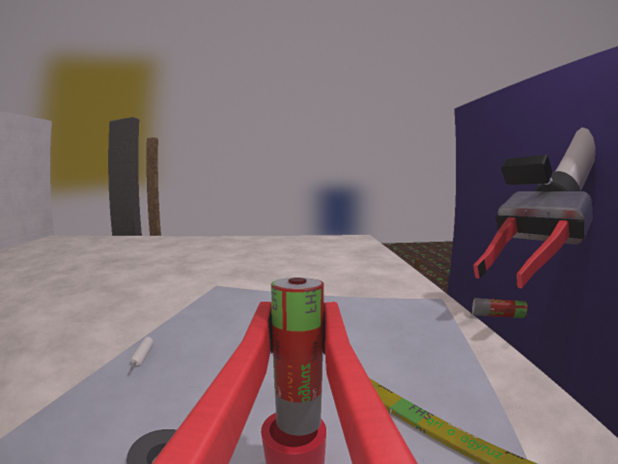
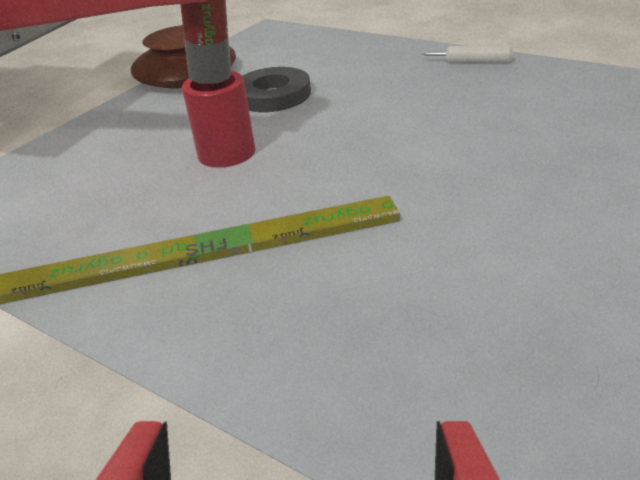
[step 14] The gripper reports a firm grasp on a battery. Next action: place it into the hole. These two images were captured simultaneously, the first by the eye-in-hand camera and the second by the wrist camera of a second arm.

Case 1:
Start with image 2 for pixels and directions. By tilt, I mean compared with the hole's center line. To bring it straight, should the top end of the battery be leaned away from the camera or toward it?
Lean it 4 degrees away from the camera.
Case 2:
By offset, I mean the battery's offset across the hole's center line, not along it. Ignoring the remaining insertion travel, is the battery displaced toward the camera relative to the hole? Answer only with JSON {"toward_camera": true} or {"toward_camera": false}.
{"toward_camera": true}
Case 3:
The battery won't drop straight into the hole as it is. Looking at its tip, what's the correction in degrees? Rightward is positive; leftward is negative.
+5°
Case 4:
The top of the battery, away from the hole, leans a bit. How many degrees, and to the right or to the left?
5° to the right
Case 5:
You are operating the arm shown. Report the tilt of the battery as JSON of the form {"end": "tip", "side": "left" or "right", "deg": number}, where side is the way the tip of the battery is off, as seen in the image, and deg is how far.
{"end": "tip", "side": "left", "deg": 5}
